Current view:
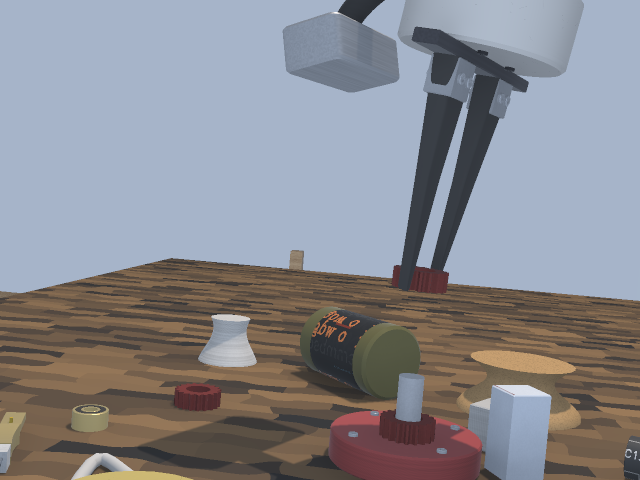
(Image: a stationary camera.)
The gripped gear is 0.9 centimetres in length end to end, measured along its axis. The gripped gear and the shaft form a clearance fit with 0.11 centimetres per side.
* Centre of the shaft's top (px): (411, 376)
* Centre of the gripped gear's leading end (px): (418, 288)
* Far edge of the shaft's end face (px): (412, 373)
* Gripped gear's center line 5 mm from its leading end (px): (420, 278)
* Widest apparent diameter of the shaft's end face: 25 px
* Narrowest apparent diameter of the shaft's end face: 6 px
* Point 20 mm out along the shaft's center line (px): (415, 335)
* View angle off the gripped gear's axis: 83°
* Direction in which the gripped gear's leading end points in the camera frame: [-0.12, 0.99, 0.08]
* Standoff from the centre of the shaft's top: 4.21 cm
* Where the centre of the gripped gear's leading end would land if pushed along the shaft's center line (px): (411, 373)
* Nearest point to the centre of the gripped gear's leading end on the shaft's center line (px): (419, 289)
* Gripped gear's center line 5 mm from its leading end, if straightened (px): (419, 278)
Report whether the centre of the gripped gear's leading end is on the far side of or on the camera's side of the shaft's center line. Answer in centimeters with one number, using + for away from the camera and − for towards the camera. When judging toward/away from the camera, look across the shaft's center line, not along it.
0.55
